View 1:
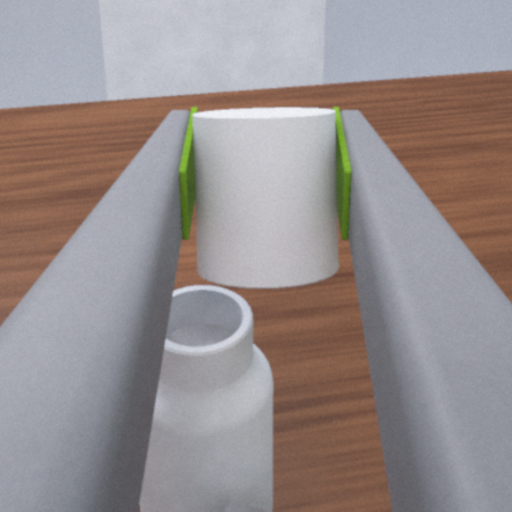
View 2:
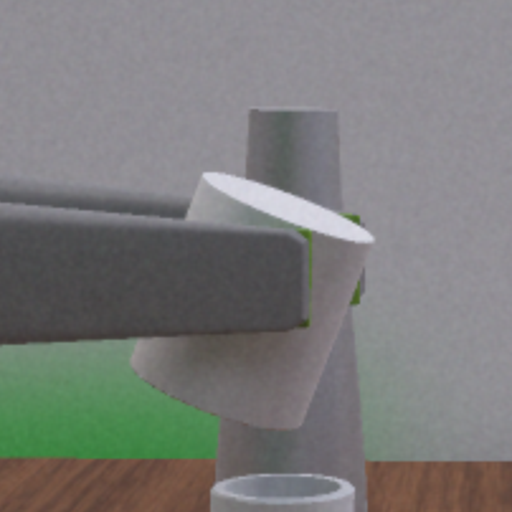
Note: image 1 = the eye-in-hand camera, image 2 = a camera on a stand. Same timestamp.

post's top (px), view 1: x=199, y=316
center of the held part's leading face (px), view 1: x=268, y=269
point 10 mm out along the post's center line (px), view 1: x=197, y=276
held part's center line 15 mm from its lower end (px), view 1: x=266, y=190
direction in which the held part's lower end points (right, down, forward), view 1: [0.03, 1.00, 0.05]
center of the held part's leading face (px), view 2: x=215, y=393
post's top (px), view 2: x=282, y=486
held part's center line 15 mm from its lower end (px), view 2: x=252, y=299
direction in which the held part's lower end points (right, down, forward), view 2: [-0.37, 0.92, 0.09]
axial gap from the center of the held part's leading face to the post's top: 16.2 mm
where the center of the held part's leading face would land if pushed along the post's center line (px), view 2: x=215, y=502
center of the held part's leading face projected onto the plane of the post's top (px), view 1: x=267, y=337
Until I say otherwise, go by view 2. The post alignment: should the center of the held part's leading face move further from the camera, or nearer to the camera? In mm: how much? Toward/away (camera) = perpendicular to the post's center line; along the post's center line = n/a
further, 11.6 mm
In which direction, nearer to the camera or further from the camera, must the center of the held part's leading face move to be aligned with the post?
further
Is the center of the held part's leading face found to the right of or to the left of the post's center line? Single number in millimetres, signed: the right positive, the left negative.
-10.0
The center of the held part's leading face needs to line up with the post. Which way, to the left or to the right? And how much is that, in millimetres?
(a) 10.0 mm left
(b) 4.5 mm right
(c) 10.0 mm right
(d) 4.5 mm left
c
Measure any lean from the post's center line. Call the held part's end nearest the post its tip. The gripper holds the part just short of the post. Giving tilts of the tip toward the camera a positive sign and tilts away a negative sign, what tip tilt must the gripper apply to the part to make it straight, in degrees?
+4.8°
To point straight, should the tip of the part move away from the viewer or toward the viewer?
toward
